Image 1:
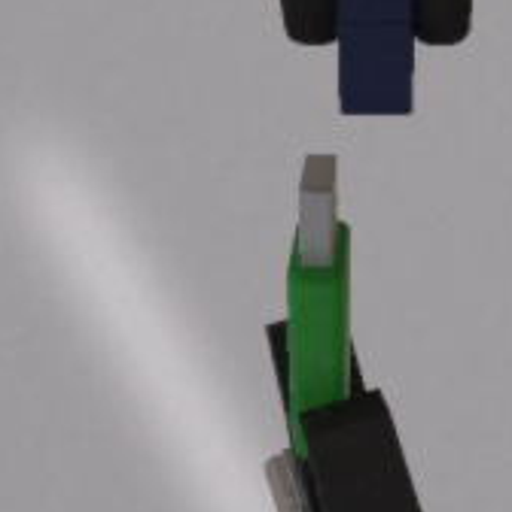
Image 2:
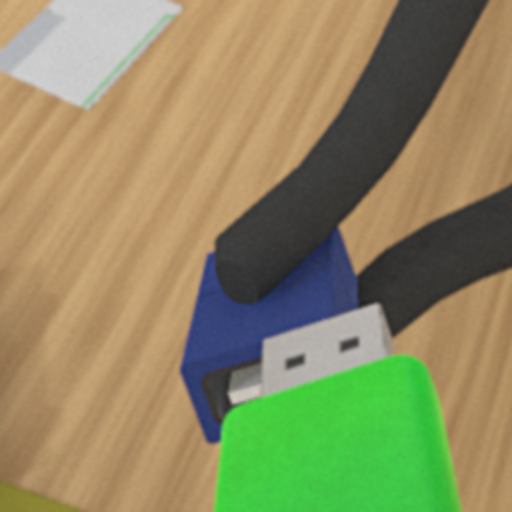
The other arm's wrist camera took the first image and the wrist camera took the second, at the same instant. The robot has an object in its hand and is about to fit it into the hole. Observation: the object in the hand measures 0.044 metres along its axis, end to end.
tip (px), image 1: [318, 171]
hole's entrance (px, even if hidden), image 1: [378, 88]
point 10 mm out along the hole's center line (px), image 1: [378, 151]
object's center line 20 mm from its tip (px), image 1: [319, 295]
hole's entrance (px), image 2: [269, 384]
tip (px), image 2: [327, 340]
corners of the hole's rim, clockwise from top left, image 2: [205, 379], [318, 346], [333, 388], [221, 421]
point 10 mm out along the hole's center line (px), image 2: [263, 447]
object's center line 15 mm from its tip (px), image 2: [332, 438]
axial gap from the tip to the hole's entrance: 8 mm
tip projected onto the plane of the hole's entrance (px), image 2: [329, 293]
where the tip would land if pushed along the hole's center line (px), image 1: [316, 115]

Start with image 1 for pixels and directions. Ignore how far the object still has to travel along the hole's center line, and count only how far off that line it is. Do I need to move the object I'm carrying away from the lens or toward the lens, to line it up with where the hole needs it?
I need to move it away from the lens.

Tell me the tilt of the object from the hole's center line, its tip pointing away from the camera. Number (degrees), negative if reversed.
3

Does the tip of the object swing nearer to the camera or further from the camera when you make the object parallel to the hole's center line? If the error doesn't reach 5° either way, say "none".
none

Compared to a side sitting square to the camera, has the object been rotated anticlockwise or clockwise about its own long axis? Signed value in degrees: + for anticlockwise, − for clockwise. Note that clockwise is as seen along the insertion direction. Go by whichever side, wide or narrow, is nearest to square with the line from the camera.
5

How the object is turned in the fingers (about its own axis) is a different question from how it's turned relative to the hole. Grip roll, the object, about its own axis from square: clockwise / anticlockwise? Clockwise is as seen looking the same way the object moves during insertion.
anticlockwise

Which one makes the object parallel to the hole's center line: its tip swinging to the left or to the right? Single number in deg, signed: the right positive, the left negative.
-1

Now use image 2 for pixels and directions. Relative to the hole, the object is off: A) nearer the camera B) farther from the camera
A

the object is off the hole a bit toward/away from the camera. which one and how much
toward, 11 mm
